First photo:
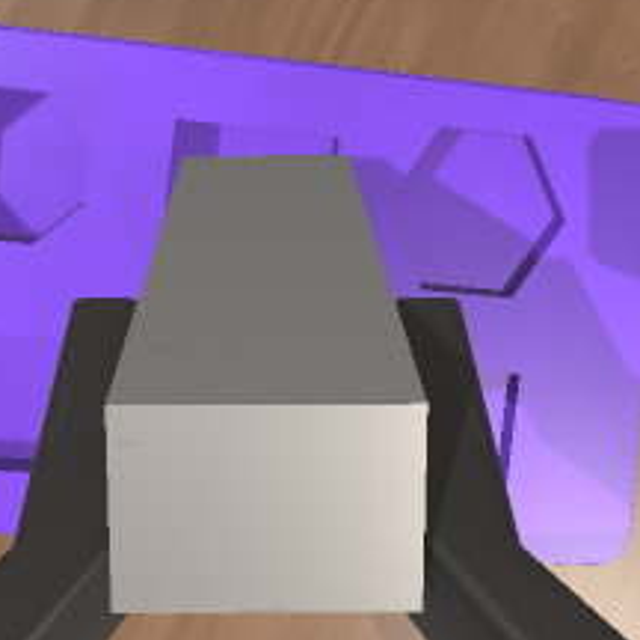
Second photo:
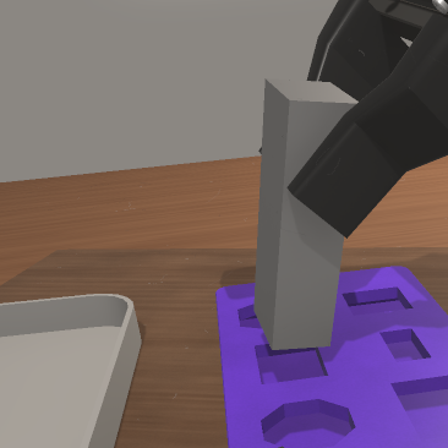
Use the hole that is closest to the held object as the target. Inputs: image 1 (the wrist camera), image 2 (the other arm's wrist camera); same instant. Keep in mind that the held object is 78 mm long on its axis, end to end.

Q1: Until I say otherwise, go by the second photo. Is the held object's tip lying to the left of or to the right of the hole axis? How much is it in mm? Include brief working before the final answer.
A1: Tip at (290, 327), hole at (289, 359)
Gap along the axis ≈ 11.9 mm
Pushed straight in, it lands at (293, 357)
Its miss has a component of 4.2 px to the right
Scale that way ≈ 2.73 px/mm
Offset = 4.2 / 2.73 = 1.5 mm
Final answer: Right, 1.5 mm

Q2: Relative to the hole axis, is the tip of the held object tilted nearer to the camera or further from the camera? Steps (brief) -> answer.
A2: If it were straight, the held object would be seen about 66° from end-on
It's seen about 61° from end-on
Its rear end leans 66 - 61 = 5° nearer to the camera, so its tip points further from the camera
Final answer: Further

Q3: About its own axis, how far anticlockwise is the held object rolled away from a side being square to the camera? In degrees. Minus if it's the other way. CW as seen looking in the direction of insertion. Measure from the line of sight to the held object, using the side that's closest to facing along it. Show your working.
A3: Across its tip, its midline runs from (262, 329) to (318, 326)
Square to the camera, that would run from (261, 324) to (319, 330)
So it's rolled about 17° anticlockwise
Final answer: 17

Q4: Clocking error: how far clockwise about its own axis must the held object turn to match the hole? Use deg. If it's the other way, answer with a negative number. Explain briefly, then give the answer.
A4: Across its tip, its midline runs from (262, 329) to (318, 326)
Matched to the hole, that would run from (261, 327) to (318, 327)
So it's rolled about 8° anticlockwise
Final answer: 8
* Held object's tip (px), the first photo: (266, 212)
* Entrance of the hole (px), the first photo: (251, 189)
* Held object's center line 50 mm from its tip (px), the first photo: (266, 355)
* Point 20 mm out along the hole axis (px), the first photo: (263, 211)
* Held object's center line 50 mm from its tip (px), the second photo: (302, 187)
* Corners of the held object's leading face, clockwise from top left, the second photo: (253, 310), (307, 307), (330, 346), (272, 350)
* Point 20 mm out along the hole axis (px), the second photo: (284, 308)
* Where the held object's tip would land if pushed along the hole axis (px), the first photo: (258, 199)
